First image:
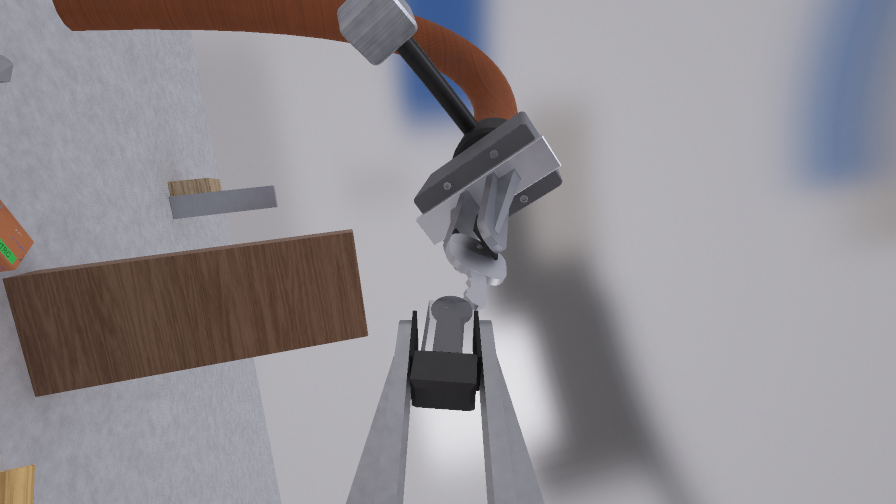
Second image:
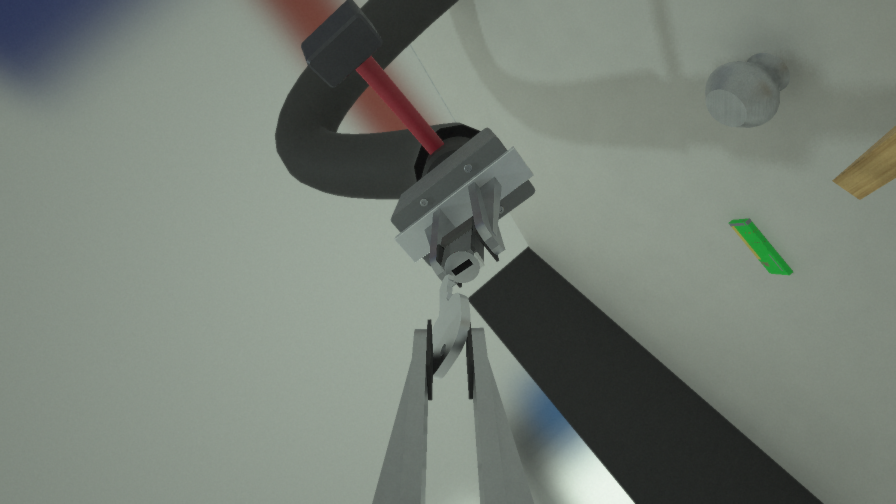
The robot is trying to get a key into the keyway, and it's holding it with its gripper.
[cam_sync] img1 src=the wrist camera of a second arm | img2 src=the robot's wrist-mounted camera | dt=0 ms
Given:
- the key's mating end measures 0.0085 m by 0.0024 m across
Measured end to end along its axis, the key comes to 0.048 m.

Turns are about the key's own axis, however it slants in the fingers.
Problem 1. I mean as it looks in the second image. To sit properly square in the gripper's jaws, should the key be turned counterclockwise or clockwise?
counterclockwise
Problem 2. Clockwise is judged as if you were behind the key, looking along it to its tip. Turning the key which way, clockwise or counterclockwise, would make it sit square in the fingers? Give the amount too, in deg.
counterclockwise, 27 degrees
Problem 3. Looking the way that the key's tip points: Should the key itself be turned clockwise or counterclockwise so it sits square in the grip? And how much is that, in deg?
counterclockwise, 27 degrees
